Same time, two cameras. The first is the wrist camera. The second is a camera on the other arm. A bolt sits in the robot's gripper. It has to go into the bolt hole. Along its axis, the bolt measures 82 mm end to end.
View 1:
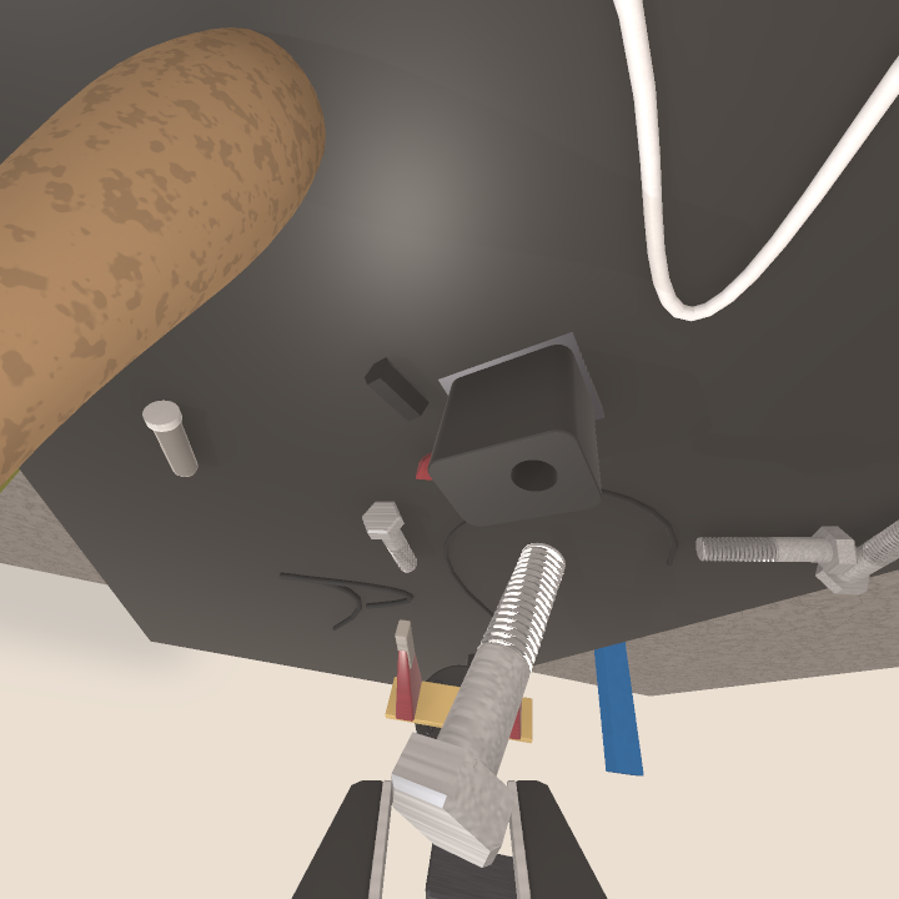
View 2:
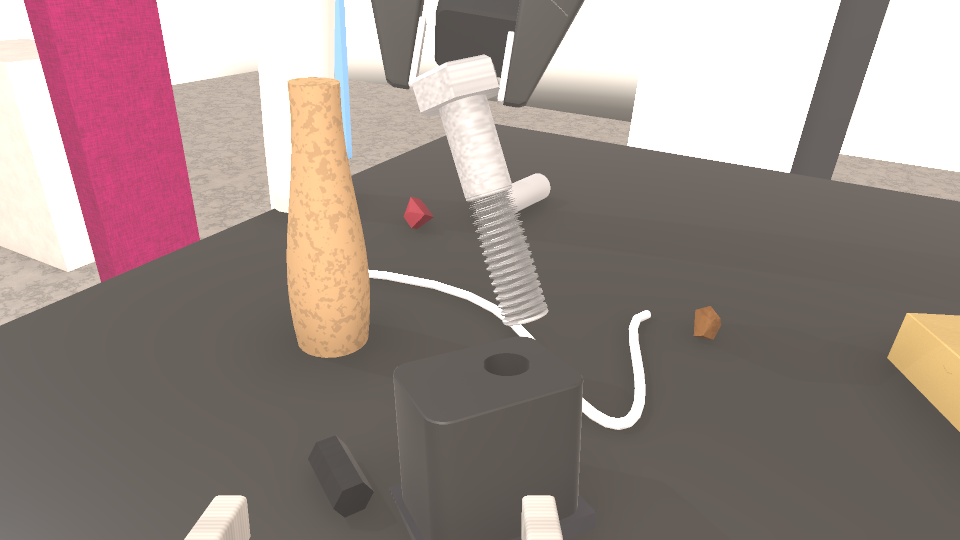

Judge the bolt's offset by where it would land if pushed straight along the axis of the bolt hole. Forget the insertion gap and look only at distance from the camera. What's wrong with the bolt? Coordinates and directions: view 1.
Too far from the camera.
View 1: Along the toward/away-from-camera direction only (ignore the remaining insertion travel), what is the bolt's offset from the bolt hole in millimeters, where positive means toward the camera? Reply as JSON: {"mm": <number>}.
{"mm": -15.6}
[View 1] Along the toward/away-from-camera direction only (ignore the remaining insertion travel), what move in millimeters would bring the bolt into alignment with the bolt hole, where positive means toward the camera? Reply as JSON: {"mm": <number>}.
{"mm": 15.6}
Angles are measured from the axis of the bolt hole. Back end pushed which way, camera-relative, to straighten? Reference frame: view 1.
Away from the camera.
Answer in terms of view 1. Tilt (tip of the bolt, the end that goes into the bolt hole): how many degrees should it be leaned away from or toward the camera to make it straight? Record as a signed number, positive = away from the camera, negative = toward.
-13°
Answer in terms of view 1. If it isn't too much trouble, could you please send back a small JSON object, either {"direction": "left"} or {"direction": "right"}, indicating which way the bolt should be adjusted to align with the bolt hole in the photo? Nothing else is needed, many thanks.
{"direction": "left"}
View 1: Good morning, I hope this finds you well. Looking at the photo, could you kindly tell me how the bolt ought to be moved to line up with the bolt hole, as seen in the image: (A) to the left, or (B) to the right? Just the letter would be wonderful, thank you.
A
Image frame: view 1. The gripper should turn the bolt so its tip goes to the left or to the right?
So the tip goes to the left.
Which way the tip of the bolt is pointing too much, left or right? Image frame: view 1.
It points too much to the right.
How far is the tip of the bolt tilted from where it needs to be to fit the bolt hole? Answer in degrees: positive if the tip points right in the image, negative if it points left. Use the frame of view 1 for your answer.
+15°
